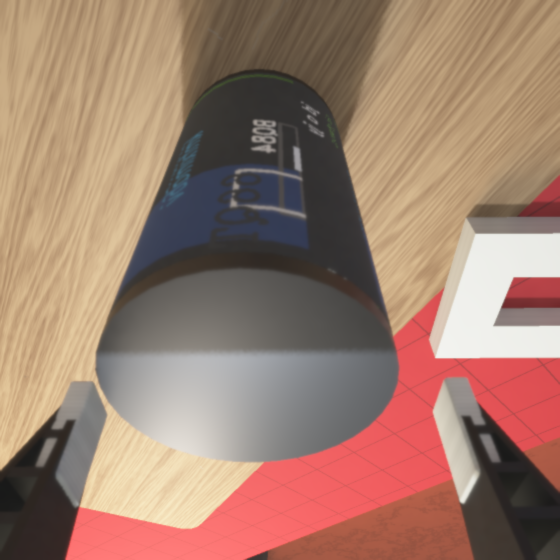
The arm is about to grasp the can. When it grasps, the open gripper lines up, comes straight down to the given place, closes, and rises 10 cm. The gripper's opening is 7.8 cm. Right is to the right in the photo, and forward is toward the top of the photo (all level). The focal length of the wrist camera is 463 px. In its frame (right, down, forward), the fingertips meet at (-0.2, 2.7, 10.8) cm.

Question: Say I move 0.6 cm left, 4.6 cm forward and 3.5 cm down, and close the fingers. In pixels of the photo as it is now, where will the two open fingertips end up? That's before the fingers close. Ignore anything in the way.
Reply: (71, 146) and (416, 143)

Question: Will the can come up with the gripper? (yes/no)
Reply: no
